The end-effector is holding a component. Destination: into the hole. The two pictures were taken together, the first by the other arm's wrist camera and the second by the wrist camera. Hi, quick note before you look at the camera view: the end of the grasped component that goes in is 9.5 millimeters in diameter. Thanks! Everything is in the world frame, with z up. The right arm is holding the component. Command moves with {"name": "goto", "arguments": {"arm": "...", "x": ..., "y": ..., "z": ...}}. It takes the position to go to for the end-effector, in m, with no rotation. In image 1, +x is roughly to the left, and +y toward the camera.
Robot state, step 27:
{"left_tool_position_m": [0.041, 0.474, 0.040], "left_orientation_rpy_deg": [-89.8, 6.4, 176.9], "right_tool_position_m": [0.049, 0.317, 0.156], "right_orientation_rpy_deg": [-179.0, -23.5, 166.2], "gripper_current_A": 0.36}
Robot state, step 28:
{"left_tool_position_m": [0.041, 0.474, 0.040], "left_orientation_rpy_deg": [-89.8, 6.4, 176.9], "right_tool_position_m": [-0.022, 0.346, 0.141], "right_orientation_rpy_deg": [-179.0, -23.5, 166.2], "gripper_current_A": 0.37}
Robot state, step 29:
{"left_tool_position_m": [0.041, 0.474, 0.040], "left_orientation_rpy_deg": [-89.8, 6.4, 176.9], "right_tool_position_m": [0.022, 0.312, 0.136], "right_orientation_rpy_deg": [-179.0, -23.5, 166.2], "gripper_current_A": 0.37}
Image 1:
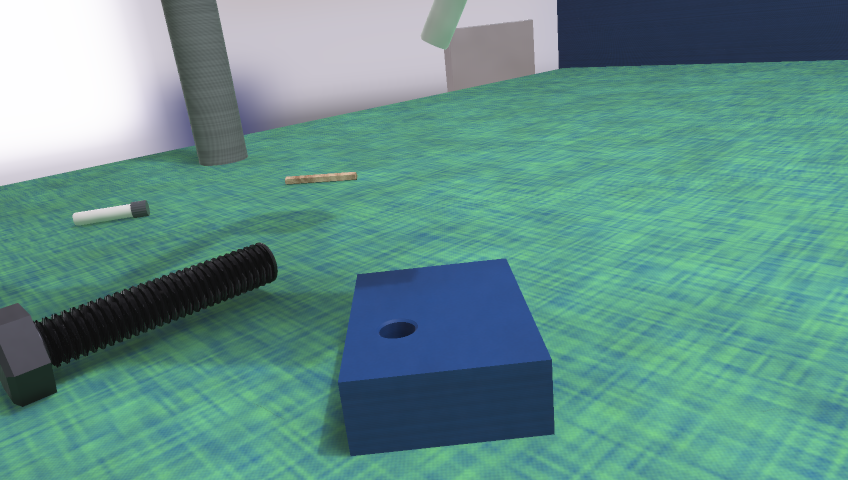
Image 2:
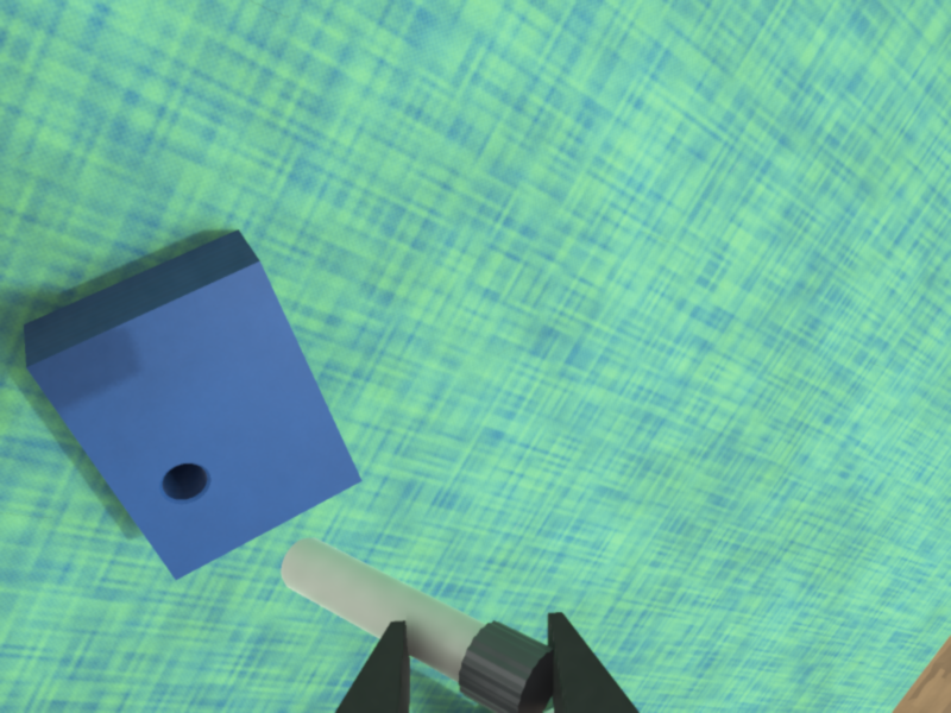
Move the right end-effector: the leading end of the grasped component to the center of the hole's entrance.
{"name": "goto", "arguments": {"arm": "right", "x": 0.043, "y": 0.343, "z": 0.054}}

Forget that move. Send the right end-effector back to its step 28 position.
{"name": "goto", "arguments": {"arm": "right", "x": -0.022, "y": 0.346, "z": 0.141}}

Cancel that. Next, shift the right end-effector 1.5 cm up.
{"name": "goto", "arguments": {"arm": "right", "x": 0.022, "y": 0.312, "z": 0.151}}
